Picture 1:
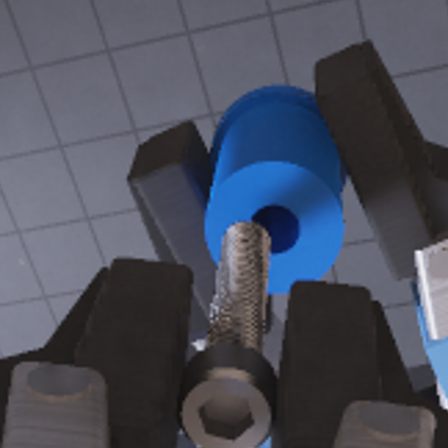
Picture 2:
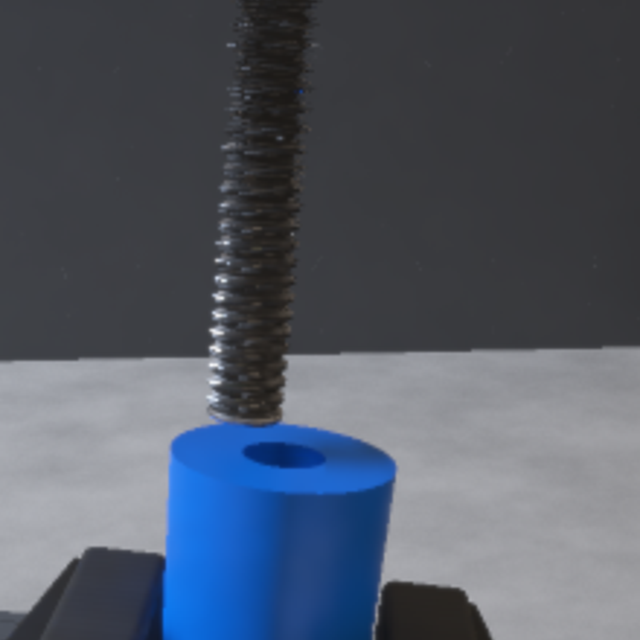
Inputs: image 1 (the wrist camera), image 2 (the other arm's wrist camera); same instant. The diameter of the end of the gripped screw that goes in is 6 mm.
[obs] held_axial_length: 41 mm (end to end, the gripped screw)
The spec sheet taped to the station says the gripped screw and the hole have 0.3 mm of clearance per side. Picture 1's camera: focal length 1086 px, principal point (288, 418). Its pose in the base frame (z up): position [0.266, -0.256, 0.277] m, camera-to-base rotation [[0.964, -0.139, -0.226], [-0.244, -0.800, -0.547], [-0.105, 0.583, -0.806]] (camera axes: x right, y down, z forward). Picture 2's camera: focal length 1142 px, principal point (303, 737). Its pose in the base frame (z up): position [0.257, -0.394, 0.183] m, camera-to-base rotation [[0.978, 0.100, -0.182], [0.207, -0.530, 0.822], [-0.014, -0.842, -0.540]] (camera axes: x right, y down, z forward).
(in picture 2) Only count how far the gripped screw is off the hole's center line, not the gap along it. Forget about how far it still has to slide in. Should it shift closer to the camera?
Yes
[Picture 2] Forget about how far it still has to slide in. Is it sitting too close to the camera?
No
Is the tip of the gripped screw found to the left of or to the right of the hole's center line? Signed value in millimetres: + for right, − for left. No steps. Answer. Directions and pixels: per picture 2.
-3
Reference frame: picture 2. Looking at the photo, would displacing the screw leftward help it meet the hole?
No
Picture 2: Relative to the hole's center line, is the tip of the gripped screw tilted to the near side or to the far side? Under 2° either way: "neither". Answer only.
neither
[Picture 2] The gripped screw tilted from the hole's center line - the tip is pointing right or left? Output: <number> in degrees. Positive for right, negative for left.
0
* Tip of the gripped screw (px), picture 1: (246, 241)
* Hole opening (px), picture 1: (274, 229)
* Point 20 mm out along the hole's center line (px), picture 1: (268, 298)
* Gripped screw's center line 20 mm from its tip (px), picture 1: (238, 312)
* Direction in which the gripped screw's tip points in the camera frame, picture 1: [0.01, -0.52, 0.85]
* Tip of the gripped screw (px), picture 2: (244, 416)
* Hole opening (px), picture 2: (284, 455)
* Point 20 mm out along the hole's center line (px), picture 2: (311, 165)
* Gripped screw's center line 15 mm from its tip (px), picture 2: (261, 201)
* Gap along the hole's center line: 2 mm
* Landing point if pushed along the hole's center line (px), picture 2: (242, 447)
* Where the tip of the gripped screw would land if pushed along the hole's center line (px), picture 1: (247, 234)
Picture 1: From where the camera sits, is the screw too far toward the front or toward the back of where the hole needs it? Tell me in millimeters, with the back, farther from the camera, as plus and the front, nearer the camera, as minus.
+1 mm
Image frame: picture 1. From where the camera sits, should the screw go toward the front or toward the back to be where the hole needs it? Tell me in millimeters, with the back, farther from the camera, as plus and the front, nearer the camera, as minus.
-1 mm
